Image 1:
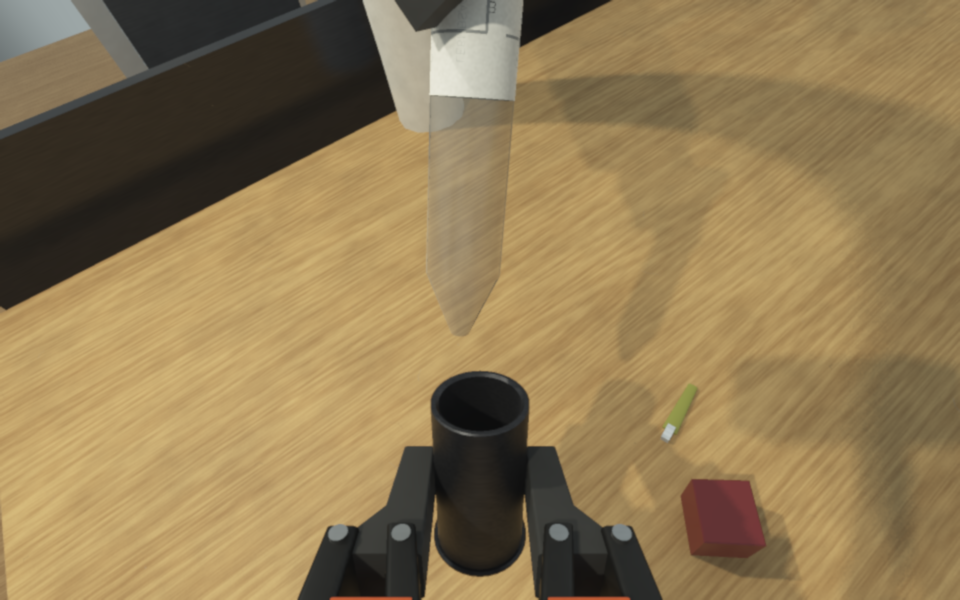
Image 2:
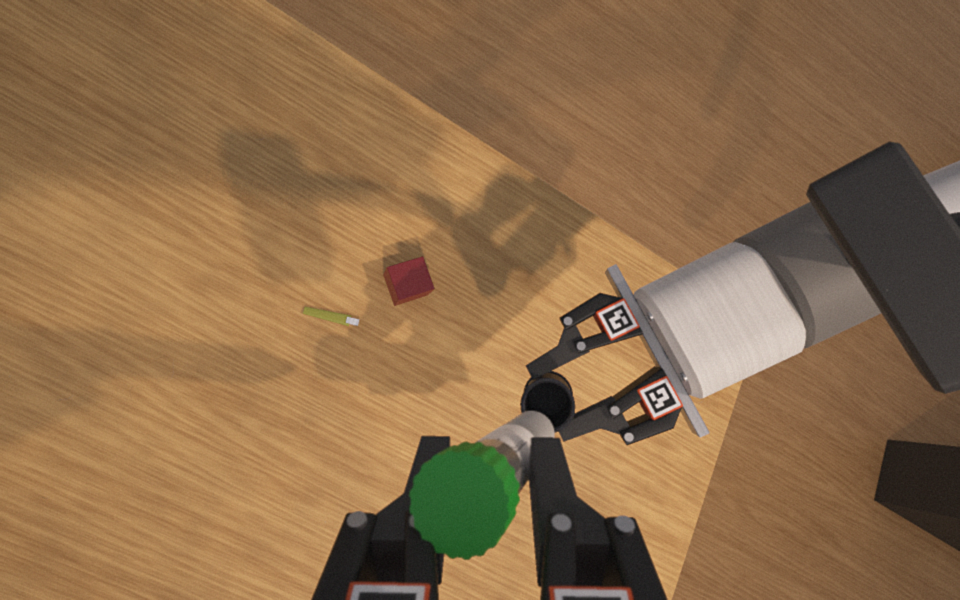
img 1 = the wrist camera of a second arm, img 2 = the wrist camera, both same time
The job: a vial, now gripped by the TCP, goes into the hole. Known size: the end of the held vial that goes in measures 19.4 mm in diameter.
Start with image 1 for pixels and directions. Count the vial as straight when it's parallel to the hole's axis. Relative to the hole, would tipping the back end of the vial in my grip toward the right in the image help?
No
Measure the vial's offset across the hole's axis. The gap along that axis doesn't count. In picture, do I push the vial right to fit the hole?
Yes
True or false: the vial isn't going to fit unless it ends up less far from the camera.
True
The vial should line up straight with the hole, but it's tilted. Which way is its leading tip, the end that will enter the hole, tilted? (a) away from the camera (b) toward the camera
b
